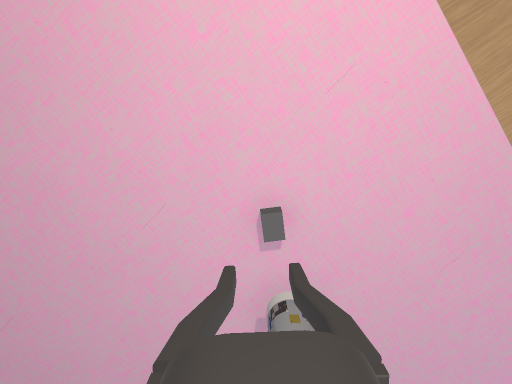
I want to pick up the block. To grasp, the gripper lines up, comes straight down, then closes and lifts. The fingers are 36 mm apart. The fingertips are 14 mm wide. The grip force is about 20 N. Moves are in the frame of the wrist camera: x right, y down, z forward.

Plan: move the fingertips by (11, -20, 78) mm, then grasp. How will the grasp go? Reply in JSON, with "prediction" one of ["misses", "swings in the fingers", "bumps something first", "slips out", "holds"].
{"prediction": "misses"}
